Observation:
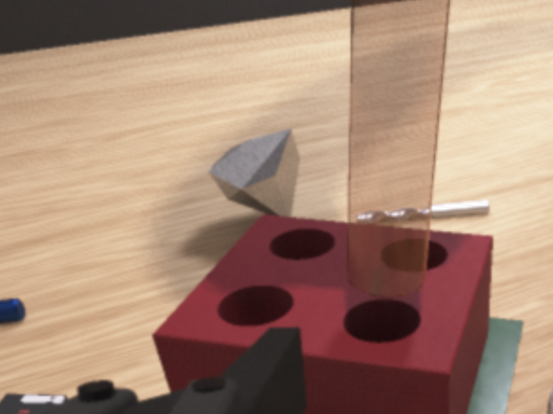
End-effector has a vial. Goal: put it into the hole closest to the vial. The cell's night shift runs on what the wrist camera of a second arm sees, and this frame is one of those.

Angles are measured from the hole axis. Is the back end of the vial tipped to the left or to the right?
right

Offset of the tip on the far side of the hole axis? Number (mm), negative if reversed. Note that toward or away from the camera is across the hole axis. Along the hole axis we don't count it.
3.4

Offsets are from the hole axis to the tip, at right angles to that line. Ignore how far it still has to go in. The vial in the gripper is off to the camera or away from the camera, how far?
Away from the camera, 3.4 mm.

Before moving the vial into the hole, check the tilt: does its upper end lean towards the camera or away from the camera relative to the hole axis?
away

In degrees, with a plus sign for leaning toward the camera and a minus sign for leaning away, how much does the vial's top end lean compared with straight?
-2°
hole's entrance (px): x=382, y=320
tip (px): x=385, y=279
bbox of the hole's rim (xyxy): [343, 298, 420, 342]
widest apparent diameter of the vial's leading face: 70 px
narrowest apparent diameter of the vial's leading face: 33 px
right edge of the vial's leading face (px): x=420, y=281
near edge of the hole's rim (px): x=383, y=342
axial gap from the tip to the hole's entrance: 11.6 mm
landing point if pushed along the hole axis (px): x=387, y=313
